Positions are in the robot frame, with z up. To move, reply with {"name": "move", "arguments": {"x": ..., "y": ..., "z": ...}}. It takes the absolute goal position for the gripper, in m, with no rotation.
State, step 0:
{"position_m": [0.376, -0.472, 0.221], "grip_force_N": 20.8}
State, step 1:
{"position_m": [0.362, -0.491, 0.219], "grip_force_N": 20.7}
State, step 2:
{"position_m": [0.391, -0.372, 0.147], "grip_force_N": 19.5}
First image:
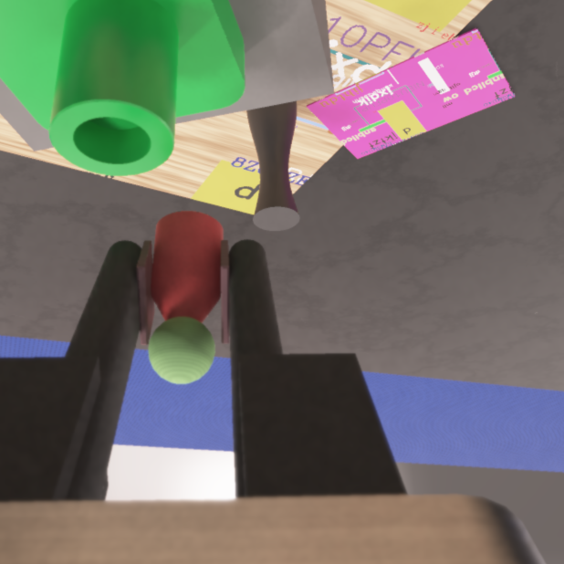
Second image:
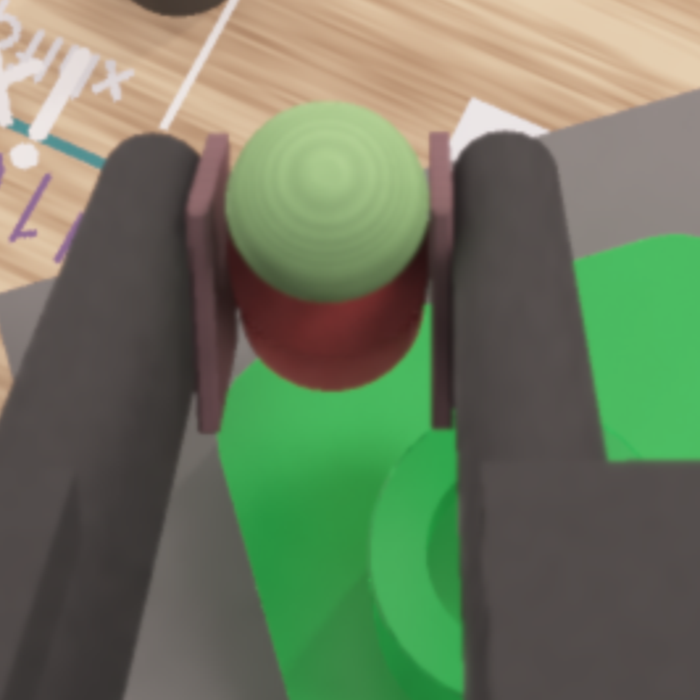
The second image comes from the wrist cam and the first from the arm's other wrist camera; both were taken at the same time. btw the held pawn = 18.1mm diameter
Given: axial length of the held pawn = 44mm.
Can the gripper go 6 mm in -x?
{"name": "move", "arguments": {"x": 0.385, "y": -0.372, "z": 0.147}}
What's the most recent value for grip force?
19.5 N
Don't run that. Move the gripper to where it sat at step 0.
{"name": "move", "arguments": {"x": 0.376, "y": -0.472, "z": 0.221}}
